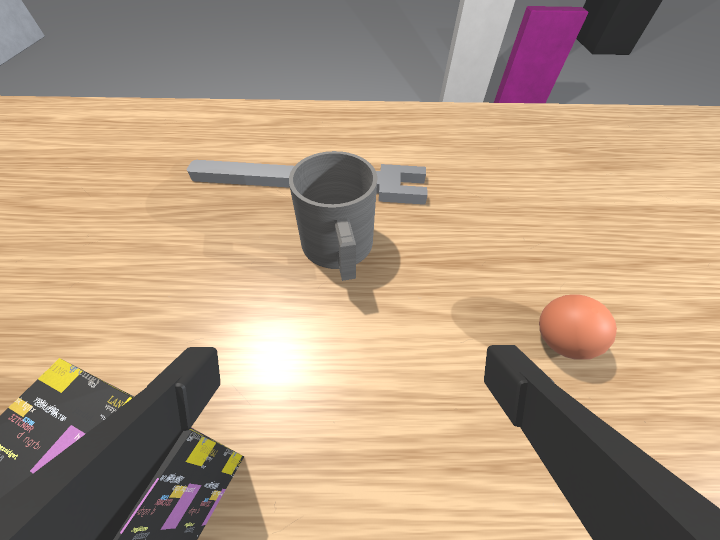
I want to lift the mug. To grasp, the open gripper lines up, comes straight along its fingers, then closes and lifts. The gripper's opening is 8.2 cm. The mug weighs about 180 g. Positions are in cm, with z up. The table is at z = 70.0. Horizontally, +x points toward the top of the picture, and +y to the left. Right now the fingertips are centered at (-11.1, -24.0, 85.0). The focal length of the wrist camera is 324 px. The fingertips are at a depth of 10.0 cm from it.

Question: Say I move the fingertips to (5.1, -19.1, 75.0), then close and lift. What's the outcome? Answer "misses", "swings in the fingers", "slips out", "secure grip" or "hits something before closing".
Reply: hits something before closing

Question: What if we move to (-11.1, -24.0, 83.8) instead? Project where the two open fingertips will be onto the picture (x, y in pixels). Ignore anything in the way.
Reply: (231, 379) and (473, 377)

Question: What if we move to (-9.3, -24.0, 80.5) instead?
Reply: (262, 363) and (444, 362)

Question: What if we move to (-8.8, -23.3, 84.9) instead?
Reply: (216, 301) and (449, 301)

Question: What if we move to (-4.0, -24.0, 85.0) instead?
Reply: (261, 207) and (448, 207)

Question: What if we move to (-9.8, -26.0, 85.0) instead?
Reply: (289, 328) and (534, 327)

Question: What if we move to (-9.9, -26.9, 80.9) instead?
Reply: (326, 372) and (514, 371)

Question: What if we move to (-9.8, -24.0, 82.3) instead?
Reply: (250, 358) and (456, 357)
